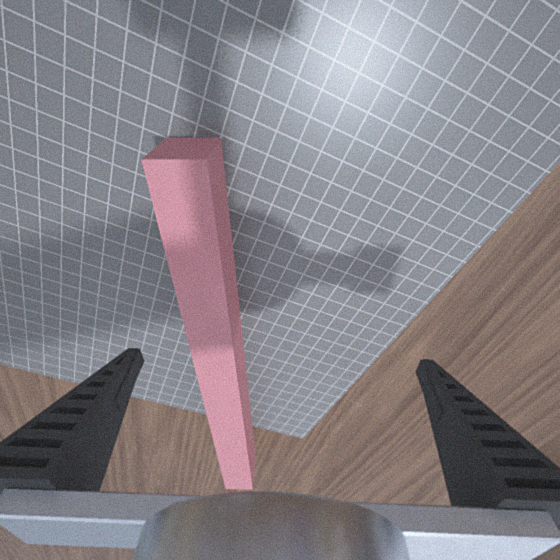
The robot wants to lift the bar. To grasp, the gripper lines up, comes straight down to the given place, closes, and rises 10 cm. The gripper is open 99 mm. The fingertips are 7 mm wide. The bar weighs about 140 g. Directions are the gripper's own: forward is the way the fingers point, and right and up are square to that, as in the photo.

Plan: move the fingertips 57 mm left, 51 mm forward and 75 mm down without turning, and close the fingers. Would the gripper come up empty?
No.
